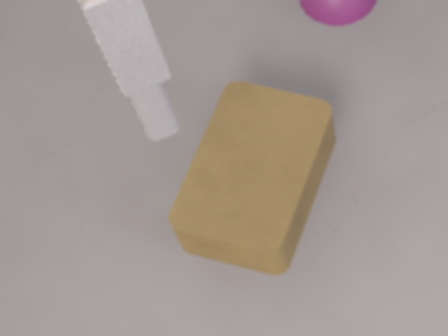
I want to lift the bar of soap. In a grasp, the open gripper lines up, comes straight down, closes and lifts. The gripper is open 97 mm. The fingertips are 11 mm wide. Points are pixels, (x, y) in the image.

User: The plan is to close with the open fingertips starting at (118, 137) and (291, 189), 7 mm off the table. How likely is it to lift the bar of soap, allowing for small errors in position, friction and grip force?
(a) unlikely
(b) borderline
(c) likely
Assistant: a
